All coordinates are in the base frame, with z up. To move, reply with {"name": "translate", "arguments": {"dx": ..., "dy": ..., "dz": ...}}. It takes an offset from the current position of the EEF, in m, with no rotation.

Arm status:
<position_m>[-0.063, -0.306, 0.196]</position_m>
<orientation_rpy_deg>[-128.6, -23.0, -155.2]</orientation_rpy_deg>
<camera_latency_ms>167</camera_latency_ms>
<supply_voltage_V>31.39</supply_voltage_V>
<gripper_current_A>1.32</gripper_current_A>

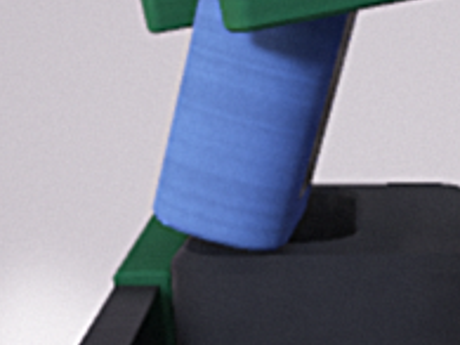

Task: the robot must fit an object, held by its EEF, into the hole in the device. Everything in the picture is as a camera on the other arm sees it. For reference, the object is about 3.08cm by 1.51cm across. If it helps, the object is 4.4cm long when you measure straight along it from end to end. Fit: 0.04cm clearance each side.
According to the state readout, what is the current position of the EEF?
[-0.063, -0.306, 0.196]
